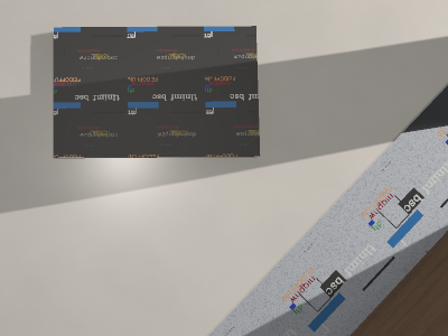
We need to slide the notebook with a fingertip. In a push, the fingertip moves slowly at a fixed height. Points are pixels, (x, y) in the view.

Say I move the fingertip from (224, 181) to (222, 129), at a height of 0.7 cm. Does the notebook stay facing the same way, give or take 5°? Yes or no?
No
